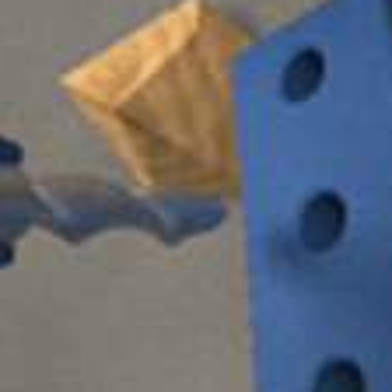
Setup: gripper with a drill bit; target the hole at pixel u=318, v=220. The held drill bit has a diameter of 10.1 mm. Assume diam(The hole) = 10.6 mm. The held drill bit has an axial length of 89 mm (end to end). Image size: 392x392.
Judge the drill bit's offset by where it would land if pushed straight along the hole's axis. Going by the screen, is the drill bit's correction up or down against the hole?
The correction is up on the screen.

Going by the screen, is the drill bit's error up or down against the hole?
The error is down on the screen.

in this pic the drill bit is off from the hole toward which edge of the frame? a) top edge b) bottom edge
b

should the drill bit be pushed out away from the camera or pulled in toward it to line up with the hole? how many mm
pulled in toward the camera, 11.8 mm

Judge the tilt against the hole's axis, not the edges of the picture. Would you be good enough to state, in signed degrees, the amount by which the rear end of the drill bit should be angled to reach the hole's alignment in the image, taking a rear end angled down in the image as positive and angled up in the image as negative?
-7°

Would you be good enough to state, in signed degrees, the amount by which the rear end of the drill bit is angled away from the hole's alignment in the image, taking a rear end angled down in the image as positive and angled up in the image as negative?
+7°

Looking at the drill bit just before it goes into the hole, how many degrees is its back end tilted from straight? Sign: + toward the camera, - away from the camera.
+19°

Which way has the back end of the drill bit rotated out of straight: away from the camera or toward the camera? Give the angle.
Toward the camera, 19°

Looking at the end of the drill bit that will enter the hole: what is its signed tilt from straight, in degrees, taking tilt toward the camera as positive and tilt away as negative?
-19°
